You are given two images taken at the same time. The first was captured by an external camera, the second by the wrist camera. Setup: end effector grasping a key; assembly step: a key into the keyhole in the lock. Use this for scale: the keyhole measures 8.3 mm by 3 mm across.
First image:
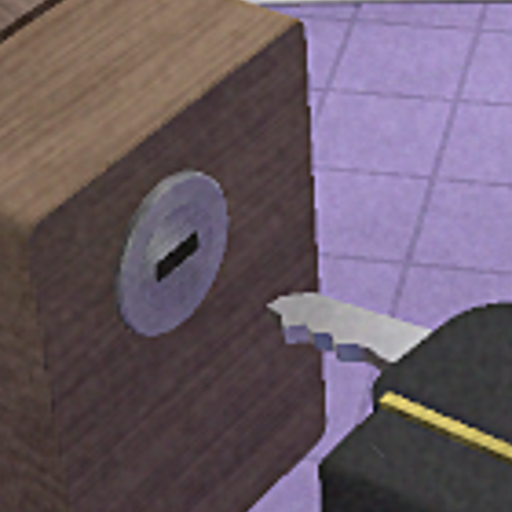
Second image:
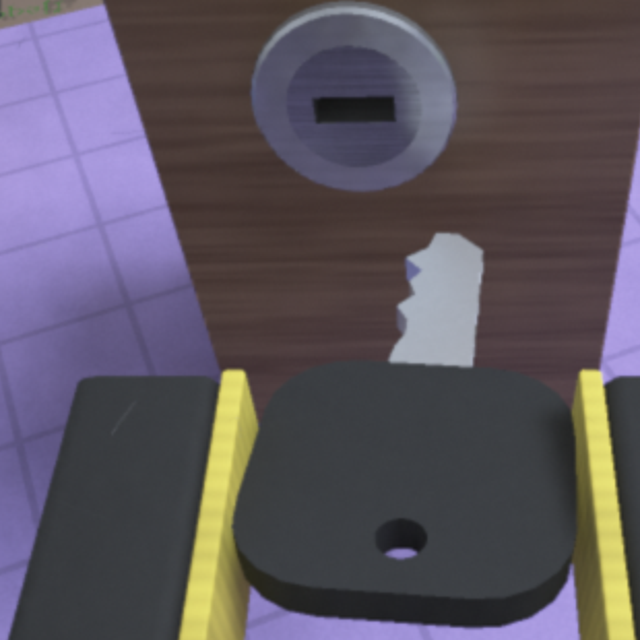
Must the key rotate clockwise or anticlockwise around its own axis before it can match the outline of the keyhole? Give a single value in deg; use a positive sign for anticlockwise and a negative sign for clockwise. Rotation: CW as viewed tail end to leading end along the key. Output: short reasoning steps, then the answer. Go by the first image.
Across its leading end, its midline runs from (273, 301) to (276, 318)
Matched to the keyhole, that would run from (273, 301) to (277, 318)
So it's rolled about 1° clockwise
Answer: 1

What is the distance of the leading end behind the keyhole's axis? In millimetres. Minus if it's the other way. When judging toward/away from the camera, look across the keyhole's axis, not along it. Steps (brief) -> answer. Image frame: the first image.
The first image: leading end at (275, 310), keyhole at (176, 256)
The second image: leading end at (447, 244), keyhole at (354, 109)
Let g be the gap along the axis, d the offset away from the first image's camera, and s the offset downward in the first image
s ≈ 1.3 mm
In the first image it looks 13.9 mm out along the axis: 0.85 g + 0.53 d = 13.9
In the second image it looks 11.0 mm across the axis (right is positive): 0.8 d - 0.6 s = 11.0
Solving: g = 7.2 mm, d = 14.7 mm
Answer: 14.7

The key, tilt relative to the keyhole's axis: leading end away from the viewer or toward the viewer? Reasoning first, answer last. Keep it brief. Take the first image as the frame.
Leading end at (275, 310)
30 mm back along its center line: (462, 372)
If it were straight, that would be at (477, 396)
The difference has a component of 19.2 px toward the viewer
At about 3.43 px/mm, that's 19.2 / 3.43 = 5.6 mm
Its tail end leans asin(5.6 / 30) = 11° that way, so its leading end points away from the viewer
Answer: away

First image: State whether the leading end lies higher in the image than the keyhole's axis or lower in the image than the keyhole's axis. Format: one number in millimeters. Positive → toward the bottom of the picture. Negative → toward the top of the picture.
1.3

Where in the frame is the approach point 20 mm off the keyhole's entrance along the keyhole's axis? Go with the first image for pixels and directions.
(310, 313)

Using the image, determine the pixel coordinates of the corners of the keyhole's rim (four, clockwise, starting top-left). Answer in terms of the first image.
(154, 264), (197, 229), (199, 248), (156, 284)

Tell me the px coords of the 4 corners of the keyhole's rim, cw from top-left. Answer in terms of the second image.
(311, 97), (394, 95), (396, 121), (315, 123)

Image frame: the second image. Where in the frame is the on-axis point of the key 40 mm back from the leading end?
(407, 511)

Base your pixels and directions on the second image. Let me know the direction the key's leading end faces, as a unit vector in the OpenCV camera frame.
[0.09, -0.72, 0.69]

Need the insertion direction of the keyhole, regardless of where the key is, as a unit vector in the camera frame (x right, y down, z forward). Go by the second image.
[0.00, -0.83, 0.56]

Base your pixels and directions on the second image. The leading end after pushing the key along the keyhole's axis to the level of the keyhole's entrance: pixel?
(446, 200)

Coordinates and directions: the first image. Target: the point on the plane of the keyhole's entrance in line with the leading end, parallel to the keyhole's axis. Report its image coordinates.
(230, 290)
